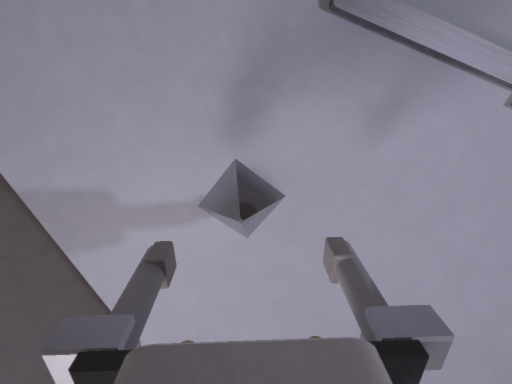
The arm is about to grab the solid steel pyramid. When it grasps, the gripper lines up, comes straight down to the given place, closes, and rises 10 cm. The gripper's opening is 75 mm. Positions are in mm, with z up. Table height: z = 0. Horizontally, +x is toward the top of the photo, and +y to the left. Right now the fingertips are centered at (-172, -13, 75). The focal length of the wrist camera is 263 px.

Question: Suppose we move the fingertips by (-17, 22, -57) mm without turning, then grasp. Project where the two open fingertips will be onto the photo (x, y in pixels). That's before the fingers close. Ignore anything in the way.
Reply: (167, 225) and (271, 223)

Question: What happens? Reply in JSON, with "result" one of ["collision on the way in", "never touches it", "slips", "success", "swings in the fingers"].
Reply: {"result": "slips"}

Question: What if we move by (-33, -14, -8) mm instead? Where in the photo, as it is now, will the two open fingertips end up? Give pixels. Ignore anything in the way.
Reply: (210, 291) and (338, 288)

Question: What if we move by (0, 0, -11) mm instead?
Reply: (180, 242) and (319, 238)

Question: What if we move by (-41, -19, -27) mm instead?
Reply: (221, 279) and (333, 276)

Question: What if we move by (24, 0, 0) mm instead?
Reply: (169, 212) and (328, 208)

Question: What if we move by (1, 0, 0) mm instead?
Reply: (174, 252) and (323, 248)

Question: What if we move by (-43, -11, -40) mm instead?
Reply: (212, 268) and (318, 265)

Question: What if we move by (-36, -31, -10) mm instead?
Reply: (239, 293) and (364, 289)

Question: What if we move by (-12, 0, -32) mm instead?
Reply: (189, 239) and (308, 236)
